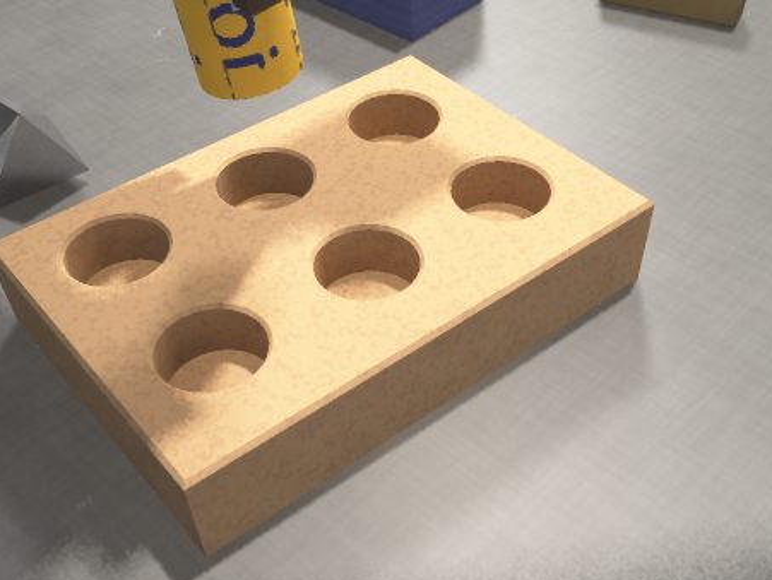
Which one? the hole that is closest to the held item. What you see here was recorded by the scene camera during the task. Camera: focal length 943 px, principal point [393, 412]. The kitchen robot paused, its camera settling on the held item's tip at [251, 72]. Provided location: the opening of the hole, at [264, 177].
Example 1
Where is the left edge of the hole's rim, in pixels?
[215, 184]
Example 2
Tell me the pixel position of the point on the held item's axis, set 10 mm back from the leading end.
[241, 33]
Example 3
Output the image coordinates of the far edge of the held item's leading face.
[248, 47]
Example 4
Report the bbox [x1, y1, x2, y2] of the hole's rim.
[215, 149, 313, 208]
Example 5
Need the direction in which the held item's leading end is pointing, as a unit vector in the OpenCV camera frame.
[0.14, 0.66, 0.74]
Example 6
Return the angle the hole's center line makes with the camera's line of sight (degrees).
55°
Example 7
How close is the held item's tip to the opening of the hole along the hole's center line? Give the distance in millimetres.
31.0 mm
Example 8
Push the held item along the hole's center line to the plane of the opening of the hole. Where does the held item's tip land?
[268, 177]
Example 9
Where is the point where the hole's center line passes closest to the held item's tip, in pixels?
[247, 72]
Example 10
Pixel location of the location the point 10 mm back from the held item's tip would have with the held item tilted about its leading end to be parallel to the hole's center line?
[245, 33]
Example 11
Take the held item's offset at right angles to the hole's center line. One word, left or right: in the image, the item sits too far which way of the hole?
right
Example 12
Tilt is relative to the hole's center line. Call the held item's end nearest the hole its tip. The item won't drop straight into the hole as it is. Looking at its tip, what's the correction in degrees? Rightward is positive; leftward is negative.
-6°
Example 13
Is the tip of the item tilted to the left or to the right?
The tip is tilted to the right.
